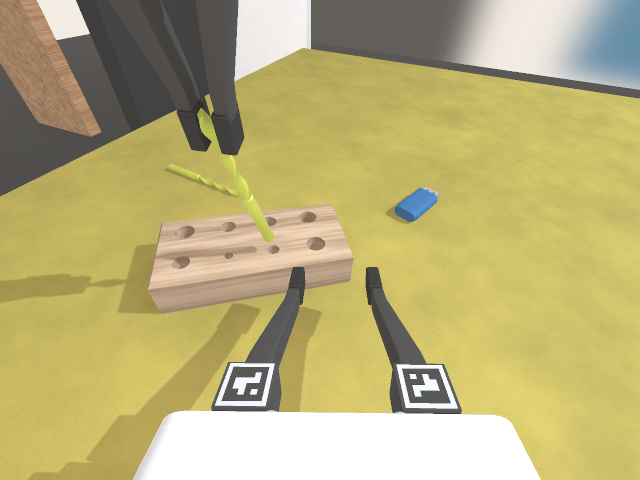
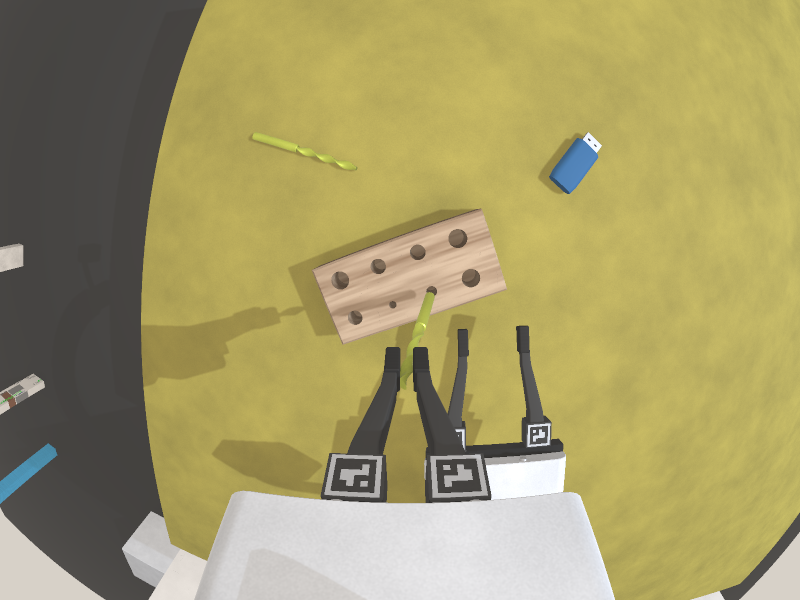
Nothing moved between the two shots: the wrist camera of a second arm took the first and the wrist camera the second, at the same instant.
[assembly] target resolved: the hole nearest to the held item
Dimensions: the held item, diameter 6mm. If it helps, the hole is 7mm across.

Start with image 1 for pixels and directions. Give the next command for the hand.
Tilt the held item's tail end 13.0 degrees to the right and 10.6 degrees further from the camera, pivoting on its leading end. Shift the held item 0.15 cm to the right. Then slide it straight in.
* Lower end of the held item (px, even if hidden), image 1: [269, 238]
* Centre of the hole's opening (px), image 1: [273, 249]
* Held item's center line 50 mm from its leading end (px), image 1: [236, 177]
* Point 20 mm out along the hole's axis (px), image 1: [270, 224]
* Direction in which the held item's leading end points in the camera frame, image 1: [0.13, 0.54, 0.83]
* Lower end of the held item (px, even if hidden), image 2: [430, 296]
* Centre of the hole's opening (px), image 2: [431, 291]
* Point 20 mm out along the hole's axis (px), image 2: [432, 298]
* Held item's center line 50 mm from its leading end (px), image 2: [415, 341]
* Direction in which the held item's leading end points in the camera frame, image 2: [0.21, -0.48, 0.85]
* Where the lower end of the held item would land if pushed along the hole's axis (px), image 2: [429, 292]
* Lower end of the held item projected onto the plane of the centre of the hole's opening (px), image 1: [271, 250]
